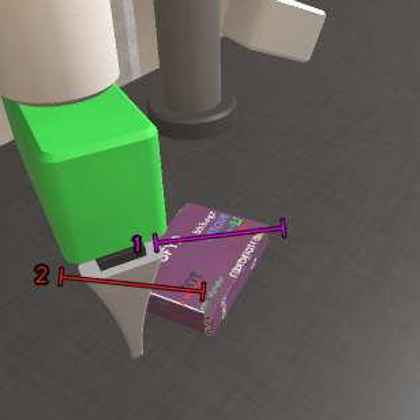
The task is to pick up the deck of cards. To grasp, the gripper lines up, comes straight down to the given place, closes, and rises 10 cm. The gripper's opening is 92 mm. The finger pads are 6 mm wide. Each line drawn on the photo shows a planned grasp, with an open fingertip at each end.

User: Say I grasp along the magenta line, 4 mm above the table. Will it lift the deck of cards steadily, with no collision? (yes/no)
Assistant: no
